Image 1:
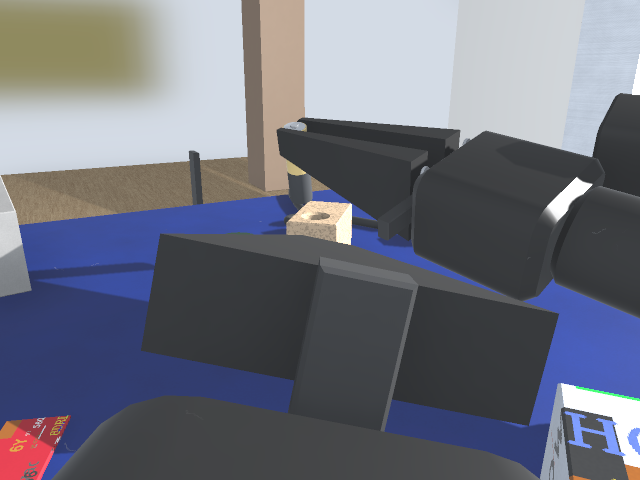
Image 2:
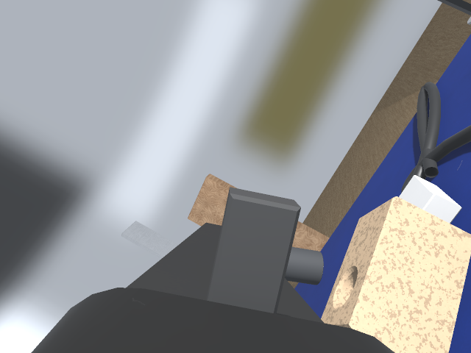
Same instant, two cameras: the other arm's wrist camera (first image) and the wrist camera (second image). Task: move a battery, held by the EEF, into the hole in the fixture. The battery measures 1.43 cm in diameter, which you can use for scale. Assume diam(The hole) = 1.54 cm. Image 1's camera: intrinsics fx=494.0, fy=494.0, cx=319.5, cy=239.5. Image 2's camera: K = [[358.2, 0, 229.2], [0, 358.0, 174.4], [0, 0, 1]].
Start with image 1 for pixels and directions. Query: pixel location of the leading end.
[301, 198]
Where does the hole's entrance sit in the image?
[315, 215]
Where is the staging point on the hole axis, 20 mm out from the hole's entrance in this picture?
[315, 184]
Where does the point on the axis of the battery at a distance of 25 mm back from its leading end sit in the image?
[298, 164]
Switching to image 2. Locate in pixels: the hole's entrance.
[344, 286]
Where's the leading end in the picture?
[318, 268]
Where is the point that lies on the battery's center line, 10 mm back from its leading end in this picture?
[295, 264]
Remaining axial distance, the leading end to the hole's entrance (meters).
0.0097 m
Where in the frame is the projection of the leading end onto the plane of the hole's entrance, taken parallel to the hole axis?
[338, 279]
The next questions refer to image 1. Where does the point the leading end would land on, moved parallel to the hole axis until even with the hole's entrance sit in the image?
[301, 212]
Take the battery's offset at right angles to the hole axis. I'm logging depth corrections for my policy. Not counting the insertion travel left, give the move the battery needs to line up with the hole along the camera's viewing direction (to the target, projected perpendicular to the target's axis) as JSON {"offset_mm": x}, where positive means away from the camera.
{"offset_mm": -7.3}
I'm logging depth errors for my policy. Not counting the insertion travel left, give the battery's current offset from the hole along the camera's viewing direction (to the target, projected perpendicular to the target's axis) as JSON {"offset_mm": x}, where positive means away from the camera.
{"offset_mm": 7.3}
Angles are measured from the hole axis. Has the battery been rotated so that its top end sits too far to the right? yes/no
no
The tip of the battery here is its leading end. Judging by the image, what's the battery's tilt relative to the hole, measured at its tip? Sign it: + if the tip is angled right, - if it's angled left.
4°
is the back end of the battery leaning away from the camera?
no
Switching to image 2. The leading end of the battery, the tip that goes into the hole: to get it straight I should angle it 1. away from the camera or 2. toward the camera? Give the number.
2
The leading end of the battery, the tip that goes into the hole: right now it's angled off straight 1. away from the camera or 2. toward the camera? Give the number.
1
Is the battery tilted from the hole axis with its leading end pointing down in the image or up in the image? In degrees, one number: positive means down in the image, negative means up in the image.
-19
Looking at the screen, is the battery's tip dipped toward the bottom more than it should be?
No
